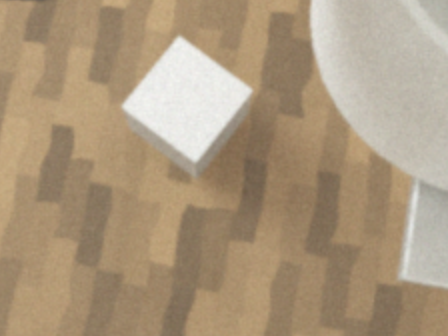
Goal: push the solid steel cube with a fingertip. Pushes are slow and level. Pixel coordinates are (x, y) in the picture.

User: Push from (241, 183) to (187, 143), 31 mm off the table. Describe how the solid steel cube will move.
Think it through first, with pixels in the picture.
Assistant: In the picture, it goes mostly left.
The center of mass is at (188, 110). Projected to the push's height, it's at (187, 105).
The push's line passes below the center of mass.
Pushing left, below the center of mass, turns it clockwise.
Answer: It slides, and turns clockwise by about 15° (seen from above).
